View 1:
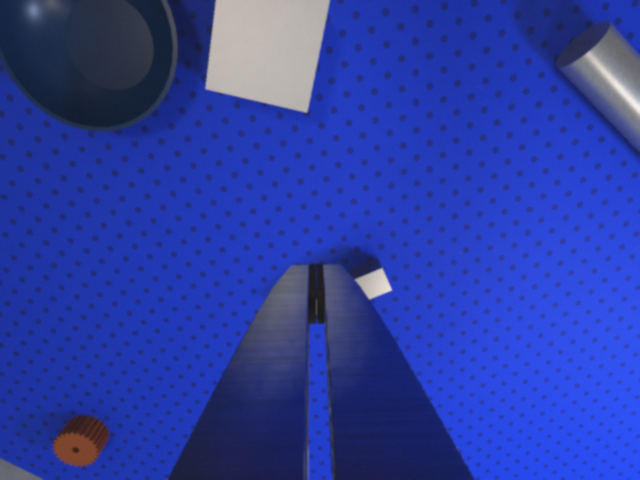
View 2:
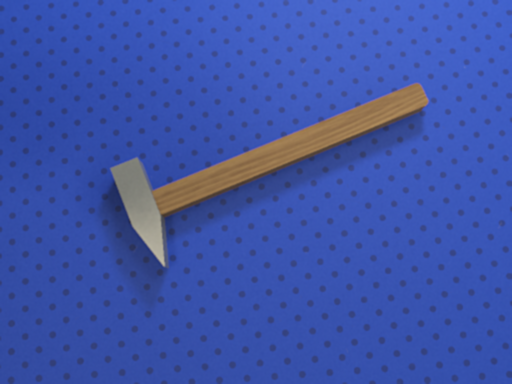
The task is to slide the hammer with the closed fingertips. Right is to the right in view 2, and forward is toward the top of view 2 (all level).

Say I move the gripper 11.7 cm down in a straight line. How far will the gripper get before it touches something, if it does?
All the way
